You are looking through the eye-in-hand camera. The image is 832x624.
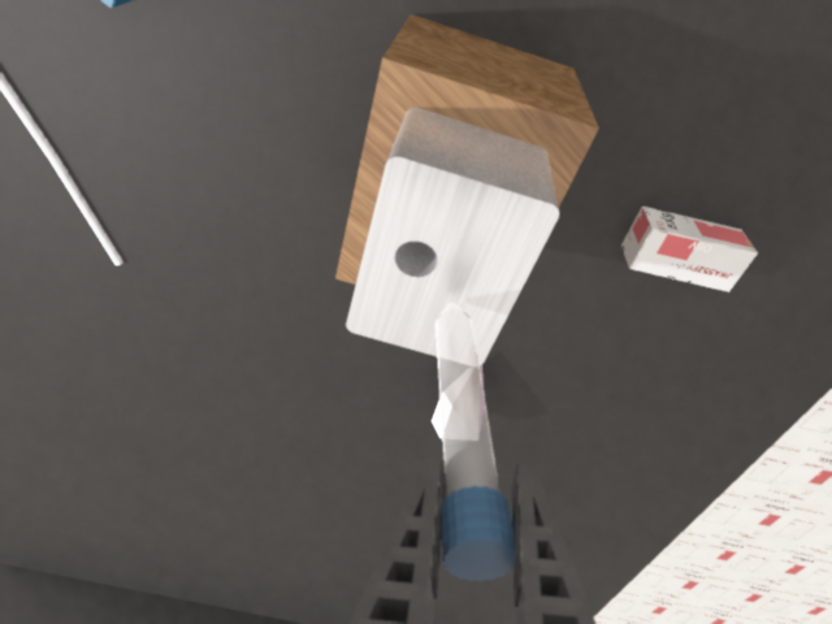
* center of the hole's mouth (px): [415, 259]
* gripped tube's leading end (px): [451, 306]
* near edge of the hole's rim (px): [418, 241]
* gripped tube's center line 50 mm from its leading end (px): [464, 420]
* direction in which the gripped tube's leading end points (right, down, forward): [-0.01, -0.56, 0.83]
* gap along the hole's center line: 4 mm
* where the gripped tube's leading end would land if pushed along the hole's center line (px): [452, 298]
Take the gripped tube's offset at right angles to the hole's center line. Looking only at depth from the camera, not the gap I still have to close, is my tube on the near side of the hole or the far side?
It's on the far side.
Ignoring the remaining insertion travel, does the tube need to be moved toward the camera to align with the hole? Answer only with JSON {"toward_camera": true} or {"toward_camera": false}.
{"toward_camera": true}
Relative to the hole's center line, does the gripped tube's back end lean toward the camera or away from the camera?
toward
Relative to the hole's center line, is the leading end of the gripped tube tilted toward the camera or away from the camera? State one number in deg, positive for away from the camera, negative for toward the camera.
6
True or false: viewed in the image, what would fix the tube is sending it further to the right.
False
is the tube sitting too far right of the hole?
yes
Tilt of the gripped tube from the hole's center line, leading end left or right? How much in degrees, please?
left, 6 degrees
